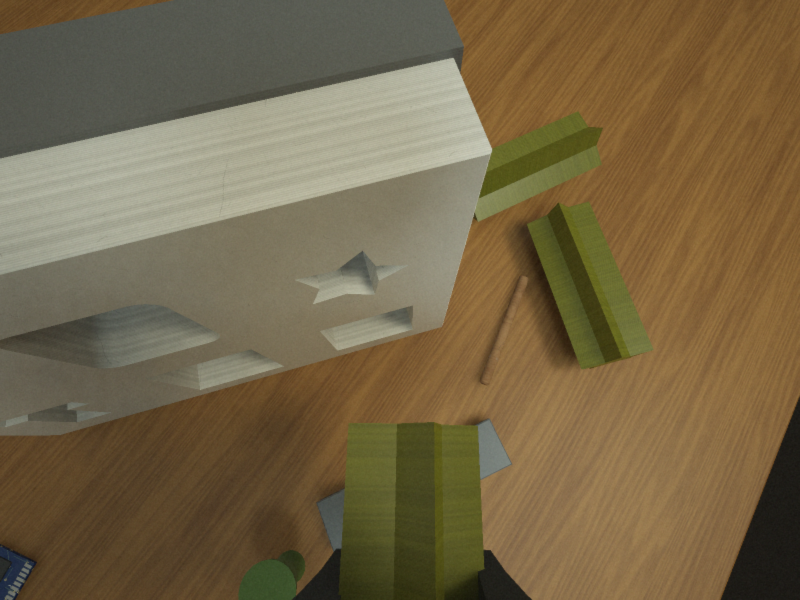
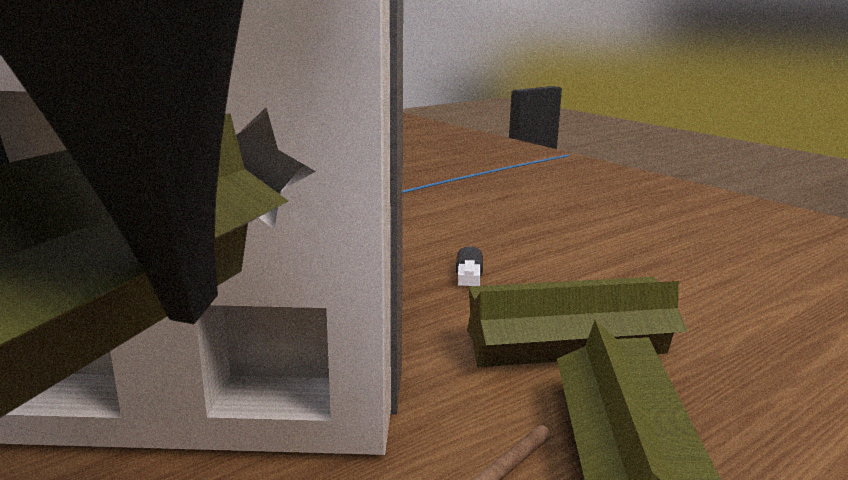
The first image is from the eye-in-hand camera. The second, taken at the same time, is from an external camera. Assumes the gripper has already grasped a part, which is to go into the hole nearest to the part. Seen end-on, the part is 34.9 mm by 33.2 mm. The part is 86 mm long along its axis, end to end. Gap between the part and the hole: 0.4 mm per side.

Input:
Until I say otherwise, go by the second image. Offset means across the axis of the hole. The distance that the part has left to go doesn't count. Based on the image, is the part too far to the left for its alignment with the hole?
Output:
No
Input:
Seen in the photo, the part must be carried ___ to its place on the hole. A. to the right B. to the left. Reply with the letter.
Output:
B
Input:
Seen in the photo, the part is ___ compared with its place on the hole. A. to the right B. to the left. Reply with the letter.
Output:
A
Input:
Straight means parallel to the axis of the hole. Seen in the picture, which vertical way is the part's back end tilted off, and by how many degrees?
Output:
Up, 2°
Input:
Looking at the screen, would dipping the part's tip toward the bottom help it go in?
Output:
No
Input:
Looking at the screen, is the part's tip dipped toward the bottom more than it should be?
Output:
Yes
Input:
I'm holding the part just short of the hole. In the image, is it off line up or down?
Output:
up
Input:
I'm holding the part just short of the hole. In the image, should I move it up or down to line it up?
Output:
down
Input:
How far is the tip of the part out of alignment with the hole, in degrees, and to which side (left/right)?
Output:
17 degrees, right
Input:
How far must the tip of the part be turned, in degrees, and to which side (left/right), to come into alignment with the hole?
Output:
17 degrees, left
